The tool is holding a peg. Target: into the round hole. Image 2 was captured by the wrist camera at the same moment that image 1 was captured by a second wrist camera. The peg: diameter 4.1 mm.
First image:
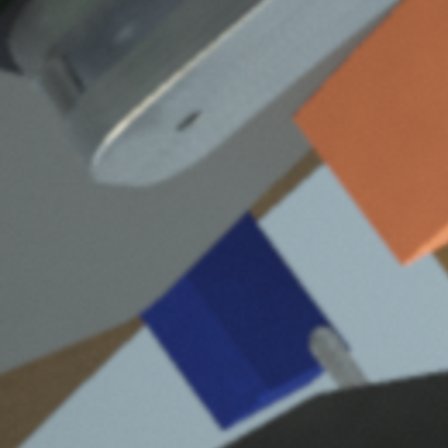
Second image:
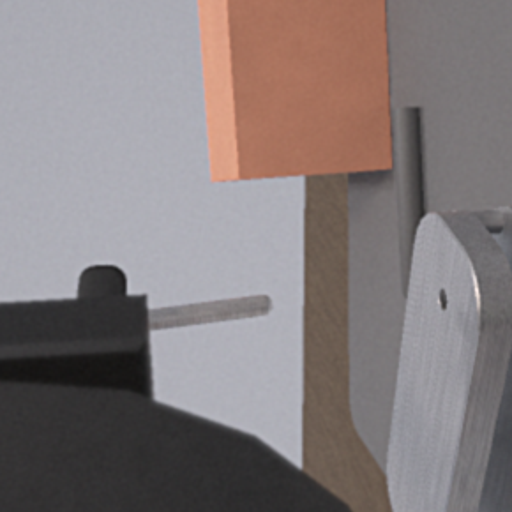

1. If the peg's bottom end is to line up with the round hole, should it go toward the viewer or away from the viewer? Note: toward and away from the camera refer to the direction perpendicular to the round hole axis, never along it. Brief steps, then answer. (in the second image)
The second image: leading end at [272, 303], round hole at [442, 299]
The first image: leading end at [315, 330], round hole at [189, 121]
Let g be the gap along the axis, d the offset away from the second image's camera, and s the offset downward in the second image
s ≈ -2.2 mm
In the second image it looks 31.9 mm out along the axis: 0.94 g + 0.35 d = 31.9
In the first image it looks -2.6 mm across the axis (right is positive): 0.75 d + 0.66 s = -2.6
Solving: g = 34.5 mm, d = -1.5 mm
Final answer: away

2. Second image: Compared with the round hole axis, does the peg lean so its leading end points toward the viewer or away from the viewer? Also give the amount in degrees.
5° away
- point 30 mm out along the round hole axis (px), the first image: [311, 291]
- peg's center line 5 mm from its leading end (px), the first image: [336, 359]
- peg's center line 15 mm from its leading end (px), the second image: [196, 313]
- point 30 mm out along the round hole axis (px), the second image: [295, 313]
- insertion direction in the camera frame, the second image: [0.99, -0.09, 0.12]
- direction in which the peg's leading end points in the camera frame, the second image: [0.97, -0.13, 0.21]
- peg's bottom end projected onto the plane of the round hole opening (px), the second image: [444, 288]
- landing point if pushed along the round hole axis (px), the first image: [175, 133]
